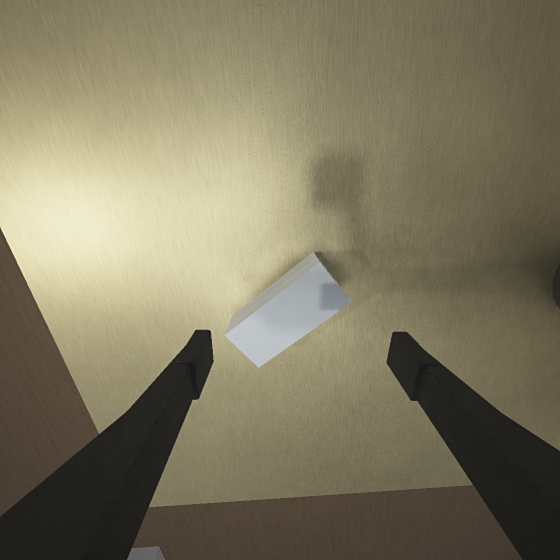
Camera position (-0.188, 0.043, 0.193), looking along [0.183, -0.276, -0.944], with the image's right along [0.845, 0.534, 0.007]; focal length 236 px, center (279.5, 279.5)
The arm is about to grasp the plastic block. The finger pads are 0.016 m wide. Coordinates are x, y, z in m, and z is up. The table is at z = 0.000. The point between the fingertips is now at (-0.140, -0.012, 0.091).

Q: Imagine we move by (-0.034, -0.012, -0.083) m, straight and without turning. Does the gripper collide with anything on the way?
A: Yes.
